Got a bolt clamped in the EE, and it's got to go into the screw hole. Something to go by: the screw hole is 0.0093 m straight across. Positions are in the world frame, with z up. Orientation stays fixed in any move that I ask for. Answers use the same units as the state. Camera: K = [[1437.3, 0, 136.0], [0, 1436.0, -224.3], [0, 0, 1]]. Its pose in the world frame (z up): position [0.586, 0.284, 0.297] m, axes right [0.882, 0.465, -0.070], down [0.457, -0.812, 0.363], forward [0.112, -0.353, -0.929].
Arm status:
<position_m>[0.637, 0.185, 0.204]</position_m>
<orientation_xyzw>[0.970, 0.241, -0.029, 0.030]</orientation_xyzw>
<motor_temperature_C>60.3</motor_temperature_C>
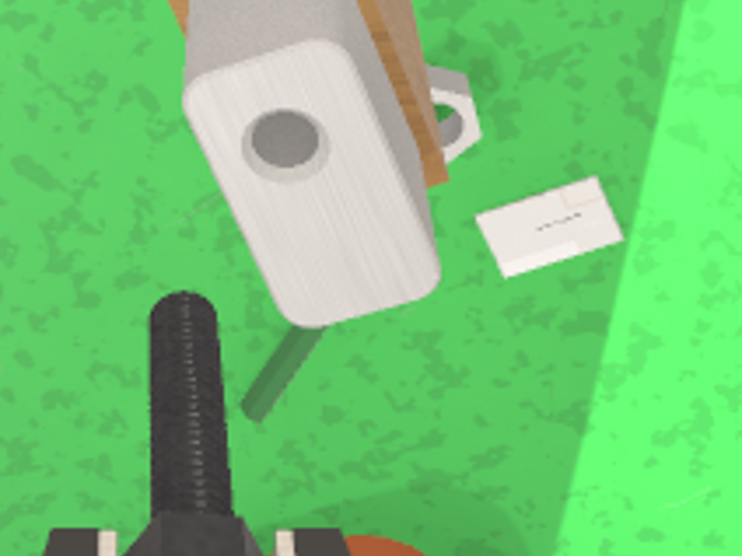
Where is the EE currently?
[0.637, 0.185, 0.204]
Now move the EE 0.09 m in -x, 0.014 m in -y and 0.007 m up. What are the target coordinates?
[0.547, 0.171, 0.211]
